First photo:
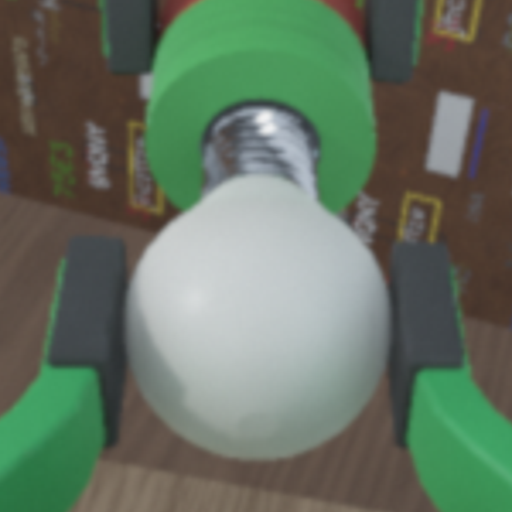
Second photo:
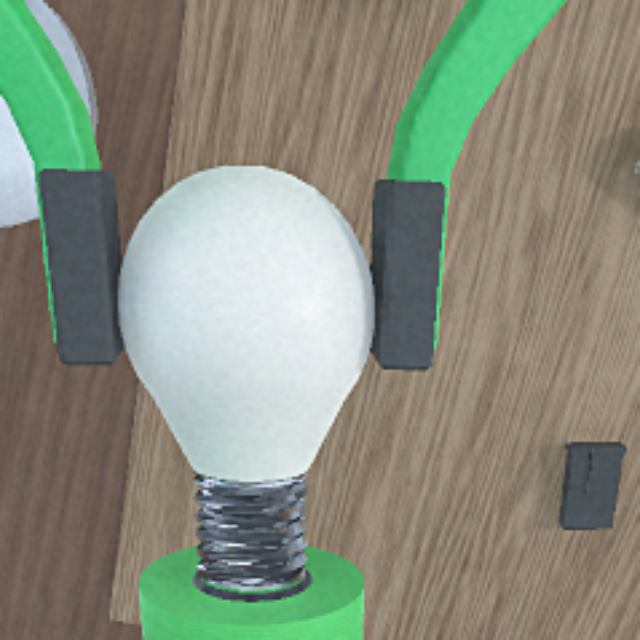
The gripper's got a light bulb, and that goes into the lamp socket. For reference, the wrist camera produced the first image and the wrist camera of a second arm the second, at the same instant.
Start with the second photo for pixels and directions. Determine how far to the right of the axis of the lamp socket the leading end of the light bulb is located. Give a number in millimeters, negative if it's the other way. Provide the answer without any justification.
0.0

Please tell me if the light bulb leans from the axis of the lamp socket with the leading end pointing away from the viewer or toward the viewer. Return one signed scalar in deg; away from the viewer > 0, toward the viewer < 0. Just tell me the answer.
0
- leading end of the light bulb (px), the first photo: [261, 151]
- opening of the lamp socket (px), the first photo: [261, 149]
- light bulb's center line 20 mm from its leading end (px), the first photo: [259, 257]
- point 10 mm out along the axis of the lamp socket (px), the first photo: [260, 199]
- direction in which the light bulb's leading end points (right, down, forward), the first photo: [-0.05, -0.69, 0.72]
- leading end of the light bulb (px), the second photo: [252, 575]
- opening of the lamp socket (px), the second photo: [252, 578]
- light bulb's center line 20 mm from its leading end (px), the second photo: [249, 413]
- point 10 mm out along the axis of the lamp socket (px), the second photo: [251, 501]
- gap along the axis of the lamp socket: 0.4 mm
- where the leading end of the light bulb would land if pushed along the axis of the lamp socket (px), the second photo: [252, 578]
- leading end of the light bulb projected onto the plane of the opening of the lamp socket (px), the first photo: [261, 149]
